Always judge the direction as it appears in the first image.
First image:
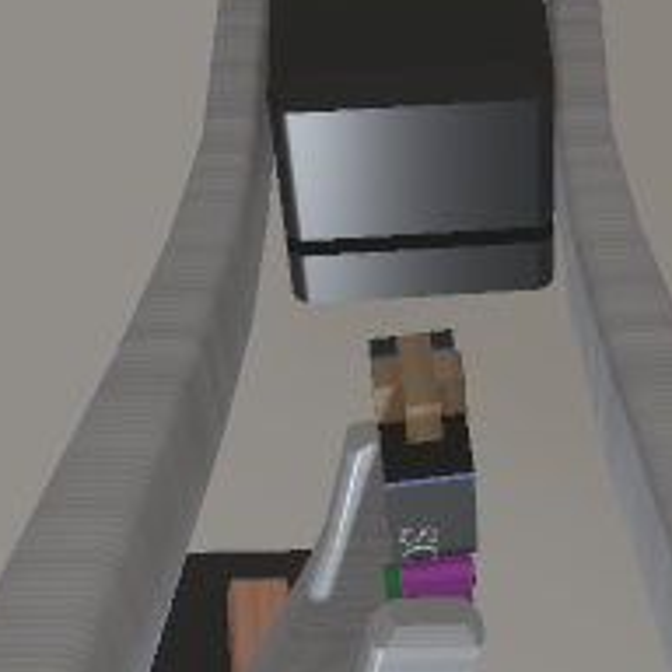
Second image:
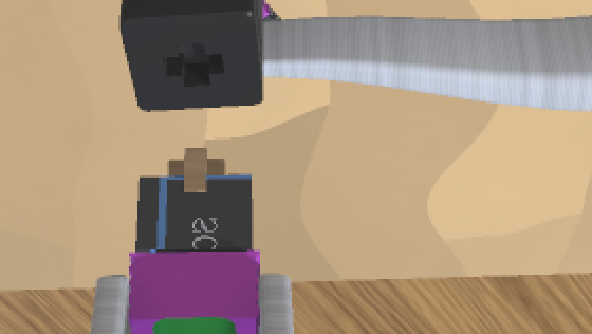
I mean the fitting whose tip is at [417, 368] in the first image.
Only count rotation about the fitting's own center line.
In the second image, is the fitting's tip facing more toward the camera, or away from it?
away
